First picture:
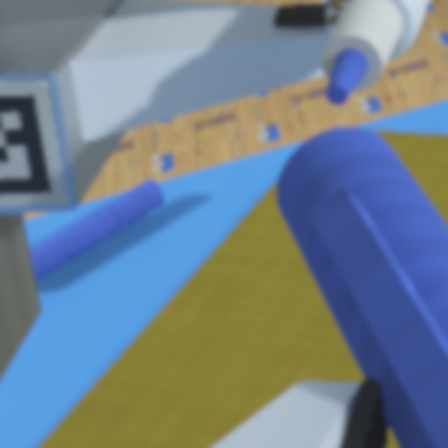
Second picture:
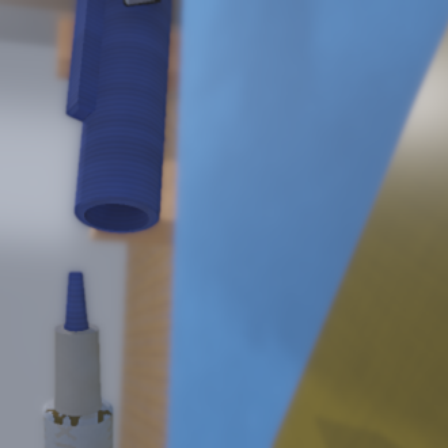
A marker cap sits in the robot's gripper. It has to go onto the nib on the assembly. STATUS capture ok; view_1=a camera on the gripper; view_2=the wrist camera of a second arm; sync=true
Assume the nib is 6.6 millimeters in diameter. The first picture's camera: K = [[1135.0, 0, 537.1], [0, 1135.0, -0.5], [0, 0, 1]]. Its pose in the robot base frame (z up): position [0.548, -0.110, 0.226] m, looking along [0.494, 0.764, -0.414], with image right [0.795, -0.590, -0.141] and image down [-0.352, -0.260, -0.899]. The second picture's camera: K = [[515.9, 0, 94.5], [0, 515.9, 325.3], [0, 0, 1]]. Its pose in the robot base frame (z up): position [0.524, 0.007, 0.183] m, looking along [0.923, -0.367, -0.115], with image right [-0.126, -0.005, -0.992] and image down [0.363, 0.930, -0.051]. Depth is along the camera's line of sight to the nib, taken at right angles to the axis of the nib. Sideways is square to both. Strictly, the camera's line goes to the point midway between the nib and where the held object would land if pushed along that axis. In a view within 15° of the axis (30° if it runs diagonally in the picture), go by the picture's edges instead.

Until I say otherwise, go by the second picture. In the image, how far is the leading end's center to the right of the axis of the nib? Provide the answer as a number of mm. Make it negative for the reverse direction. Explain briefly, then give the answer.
Leading end at [116, 218], nib at [75, 272]
Gap along the axis ≈ 6.5 mm
Pushed straight on, it lands at [116, 270]
Its miss has a component of 40.7 px right
Scale that way ≈ 8.0 px/mm
Offset = 40.7 / 8.0 = 5.1 mm
=> 5.1
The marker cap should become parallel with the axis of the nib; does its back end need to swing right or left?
Left
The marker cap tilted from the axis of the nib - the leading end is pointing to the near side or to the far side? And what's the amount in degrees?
Near side, 28°
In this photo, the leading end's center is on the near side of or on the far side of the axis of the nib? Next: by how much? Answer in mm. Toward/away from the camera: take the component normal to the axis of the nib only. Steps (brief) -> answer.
The second picture: leading end at [116, 218], nib at [75, 272]
The first picture: leading end at [336, 180], nib at [336, 95]
Let g be the gap along the axis, d the offset away from the second picture's camera, and s the offset to the right in the second picture
s ≈ 5.1 mm
In the second picture it looks 6.5 mm out along the axis: 0.98 g + 0.19 d - 0.01 s = 6.5
In the first picture it looks 3.2 mm across the axis (right is positive): 0.88 d + 0.48 s = 3.2
Solving: g = 6.5 mm, d = 0.9 mm
=> Far side, 0.9 mm
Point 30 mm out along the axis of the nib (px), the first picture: [244, 288]
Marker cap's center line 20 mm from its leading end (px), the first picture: [420, 318]
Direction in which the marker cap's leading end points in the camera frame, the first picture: [-0.45, -0.36, 0.82]
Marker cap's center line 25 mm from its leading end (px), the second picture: [129, 41]
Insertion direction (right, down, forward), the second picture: [0.01, 0.96, 0.29]
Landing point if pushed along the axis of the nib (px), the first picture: [351, 145]
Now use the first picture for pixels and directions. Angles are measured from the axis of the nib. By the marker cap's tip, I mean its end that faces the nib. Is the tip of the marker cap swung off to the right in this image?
No.
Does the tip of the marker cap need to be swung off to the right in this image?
Yes.
